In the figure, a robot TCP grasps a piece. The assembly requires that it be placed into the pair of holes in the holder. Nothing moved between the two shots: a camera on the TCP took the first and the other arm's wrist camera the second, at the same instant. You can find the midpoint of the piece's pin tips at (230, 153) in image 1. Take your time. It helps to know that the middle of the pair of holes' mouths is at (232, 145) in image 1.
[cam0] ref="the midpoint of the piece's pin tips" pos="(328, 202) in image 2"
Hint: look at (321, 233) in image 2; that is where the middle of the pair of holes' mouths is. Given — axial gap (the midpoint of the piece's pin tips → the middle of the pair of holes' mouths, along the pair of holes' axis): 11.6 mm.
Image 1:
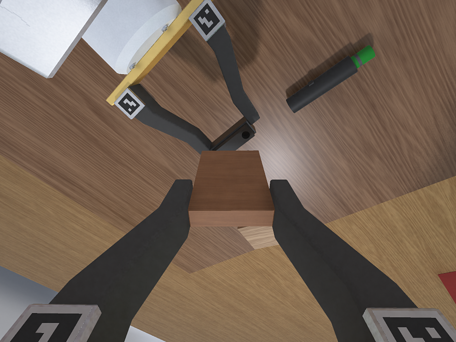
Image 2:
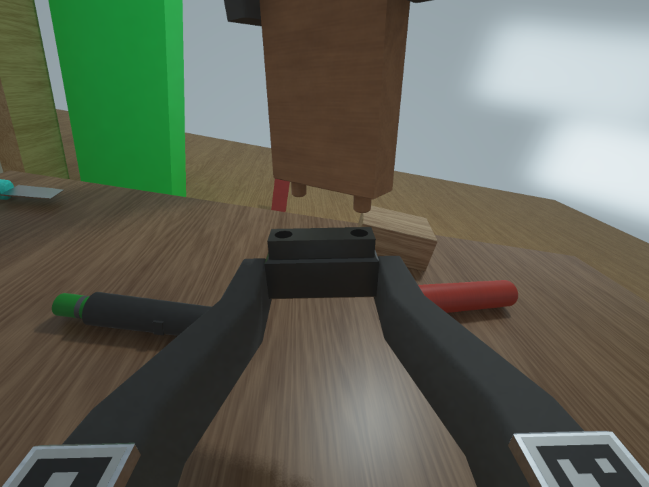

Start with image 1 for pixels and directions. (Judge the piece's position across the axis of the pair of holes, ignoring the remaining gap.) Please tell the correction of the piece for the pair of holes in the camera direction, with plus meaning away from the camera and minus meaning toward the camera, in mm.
-1.6 mm

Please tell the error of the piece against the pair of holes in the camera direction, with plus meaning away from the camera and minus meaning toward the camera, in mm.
+1.6 mm

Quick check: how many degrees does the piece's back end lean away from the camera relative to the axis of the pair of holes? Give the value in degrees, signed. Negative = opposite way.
1

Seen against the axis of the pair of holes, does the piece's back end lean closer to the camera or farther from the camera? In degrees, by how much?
Farther, 1 deg

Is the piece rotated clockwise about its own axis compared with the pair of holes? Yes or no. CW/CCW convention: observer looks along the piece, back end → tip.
Yes

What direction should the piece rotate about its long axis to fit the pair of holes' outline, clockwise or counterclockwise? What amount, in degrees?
Counterclockwise, 40 deg
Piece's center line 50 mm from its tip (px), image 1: (230, 194)
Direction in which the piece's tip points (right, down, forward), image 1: [0.00, -0.52, 0.85]
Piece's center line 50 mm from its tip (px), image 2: (328, 21)
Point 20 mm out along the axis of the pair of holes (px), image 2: (320, 177)
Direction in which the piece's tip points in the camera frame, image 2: [0.00, 0.90, 0.43]
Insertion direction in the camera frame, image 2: [0.01, 0.89, 0.45]
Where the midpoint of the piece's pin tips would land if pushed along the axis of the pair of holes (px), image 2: (328, 233)
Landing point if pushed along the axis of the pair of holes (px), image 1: (230, 147)

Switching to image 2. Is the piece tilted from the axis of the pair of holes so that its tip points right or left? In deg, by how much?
Left, 1 deg

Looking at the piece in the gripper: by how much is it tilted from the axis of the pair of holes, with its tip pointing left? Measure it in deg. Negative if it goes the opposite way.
1
